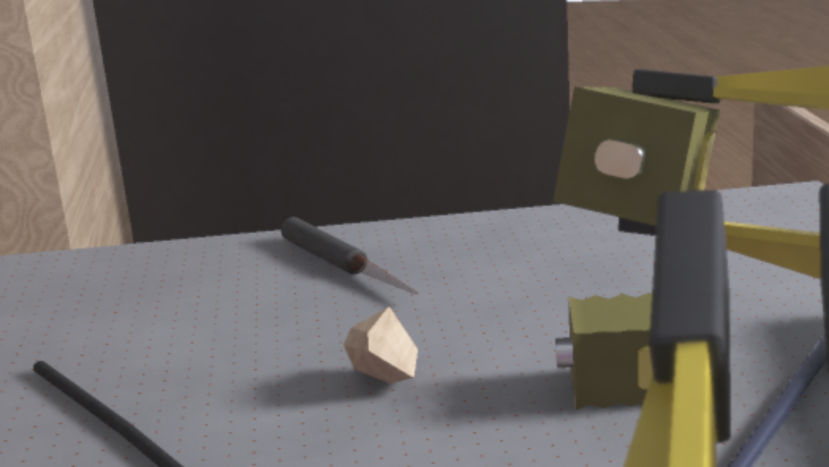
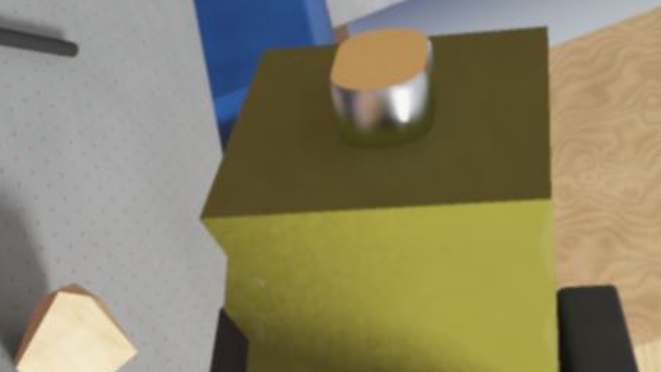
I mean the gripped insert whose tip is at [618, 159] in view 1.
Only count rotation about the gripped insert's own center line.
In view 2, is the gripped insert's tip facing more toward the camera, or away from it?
Toward
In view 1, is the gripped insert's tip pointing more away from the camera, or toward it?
Toward
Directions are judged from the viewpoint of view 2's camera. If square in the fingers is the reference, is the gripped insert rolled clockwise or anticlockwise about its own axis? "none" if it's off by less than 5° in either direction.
Clockwise
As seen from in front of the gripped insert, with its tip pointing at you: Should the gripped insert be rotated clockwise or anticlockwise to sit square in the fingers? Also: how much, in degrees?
Anticlockwise, 6°
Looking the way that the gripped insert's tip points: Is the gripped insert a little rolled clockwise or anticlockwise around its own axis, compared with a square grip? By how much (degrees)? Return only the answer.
Anticlockwise, 6°
